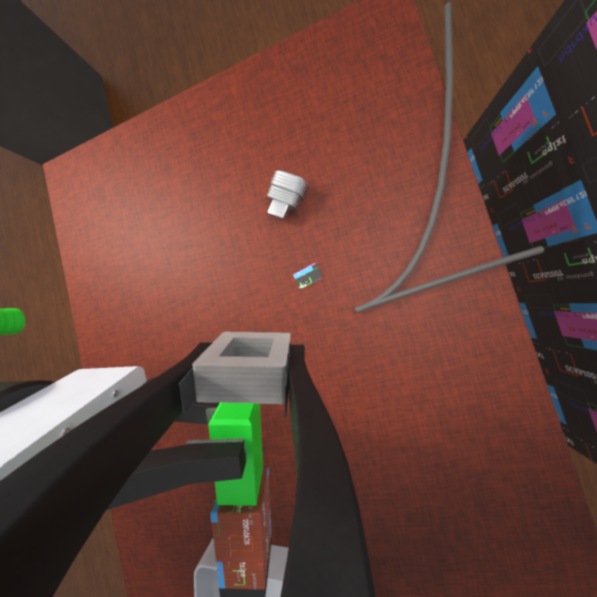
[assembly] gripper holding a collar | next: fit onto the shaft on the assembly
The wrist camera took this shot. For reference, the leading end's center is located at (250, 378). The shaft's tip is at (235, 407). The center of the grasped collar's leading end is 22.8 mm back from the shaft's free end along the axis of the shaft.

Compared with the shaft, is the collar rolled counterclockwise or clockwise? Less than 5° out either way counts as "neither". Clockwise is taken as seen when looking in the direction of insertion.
neither
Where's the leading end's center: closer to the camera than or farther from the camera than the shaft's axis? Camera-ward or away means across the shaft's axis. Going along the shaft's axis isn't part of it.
Closer
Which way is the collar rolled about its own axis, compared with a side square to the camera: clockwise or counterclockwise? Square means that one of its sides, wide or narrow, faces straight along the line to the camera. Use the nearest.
Clockwise
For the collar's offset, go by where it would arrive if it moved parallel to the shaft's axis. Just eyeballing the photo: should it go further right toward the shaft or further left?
It should go further left.
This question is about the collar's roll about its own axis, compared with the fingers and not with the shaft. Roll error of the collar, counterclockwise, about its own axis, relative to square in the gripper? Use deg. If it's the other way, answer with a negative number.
0
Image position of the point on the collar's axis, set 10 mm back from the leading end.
(249, 362)
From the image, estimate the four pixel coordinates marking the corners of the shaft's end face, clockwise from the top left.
(225, 396), (255, 396), (248, 419), (213, 419)
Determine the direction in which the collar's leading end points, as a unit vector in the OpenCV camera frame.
[-0.01, 0.98, 0.21]
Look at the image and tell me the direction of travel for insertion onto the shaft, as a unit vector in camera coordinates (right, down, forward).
[0.00, 0.97, 0.22]
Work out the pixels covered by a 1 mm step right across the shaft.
1.7
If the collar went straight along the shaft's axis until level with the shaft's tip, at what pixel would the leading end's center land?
(252, 412)
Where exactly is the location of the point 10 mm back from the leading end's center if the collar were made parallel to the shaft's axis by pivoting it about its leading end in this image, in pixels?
(249, 362)
